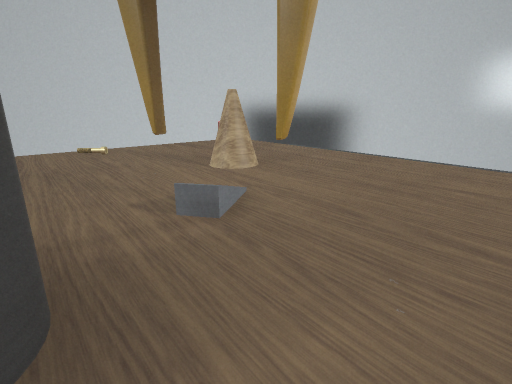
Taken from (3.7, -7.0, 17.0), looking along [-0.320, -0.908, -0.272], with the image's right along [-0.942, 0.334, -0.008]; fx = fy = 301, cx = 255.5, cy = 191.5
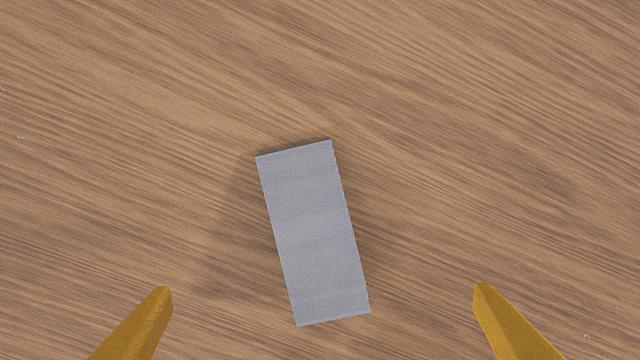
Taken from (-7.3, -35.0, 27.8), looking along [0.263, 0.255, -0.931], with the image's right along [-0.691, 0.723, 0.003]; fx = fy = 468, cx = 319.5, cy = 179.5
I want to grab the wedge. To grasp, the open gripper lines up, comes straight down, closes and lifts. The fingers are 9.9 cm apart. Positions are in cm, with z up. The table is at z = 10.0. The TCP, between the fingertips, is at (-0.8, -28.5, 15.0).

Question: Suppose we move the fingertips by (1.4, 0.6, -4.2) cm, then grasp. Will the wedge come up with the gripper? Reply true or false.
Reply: true
